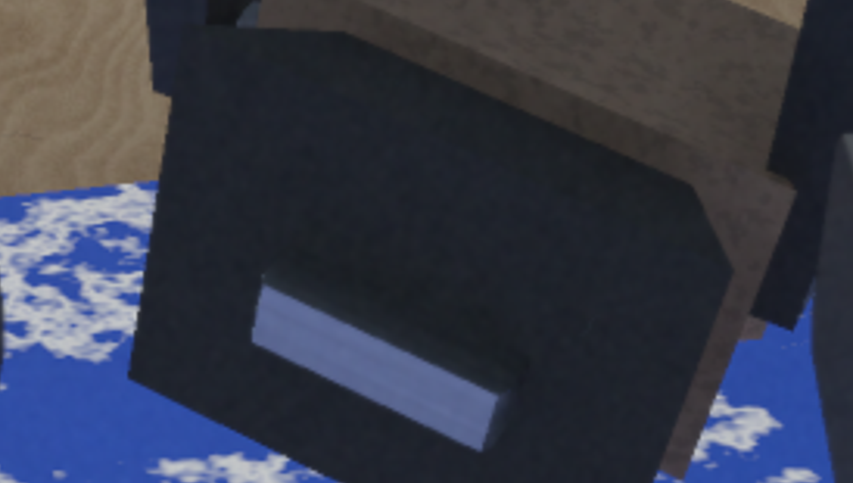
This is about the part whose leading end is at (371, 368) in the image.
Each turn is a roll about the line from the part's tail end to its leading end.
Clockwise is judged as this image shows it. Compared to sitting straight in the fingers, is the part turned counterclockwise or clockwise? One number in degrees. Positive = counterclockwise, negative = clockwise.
-5

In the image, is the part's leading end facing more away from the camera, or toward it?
toward

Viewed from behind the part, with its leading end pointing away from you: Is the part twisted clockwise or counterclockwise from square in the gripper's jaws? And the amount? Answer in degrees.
5 degrees counterclockwise
